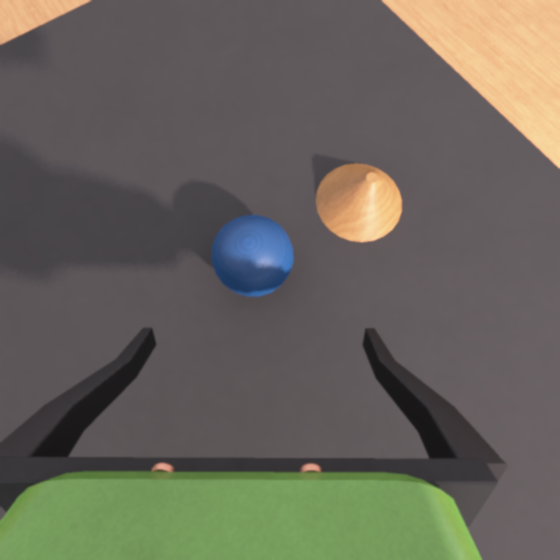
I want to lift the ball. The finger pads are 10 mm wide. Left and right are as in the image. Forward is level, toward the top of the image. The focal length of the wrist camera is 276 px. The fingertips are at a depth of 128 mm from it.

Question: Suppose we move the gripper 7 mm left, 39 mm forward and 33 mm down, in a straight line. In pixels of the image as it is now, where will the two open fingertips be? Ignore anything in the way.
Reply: (174, 272) and (332, 273)

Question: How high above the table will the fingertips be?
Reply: 20 mm

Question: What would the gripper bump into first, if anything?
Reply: Nothing
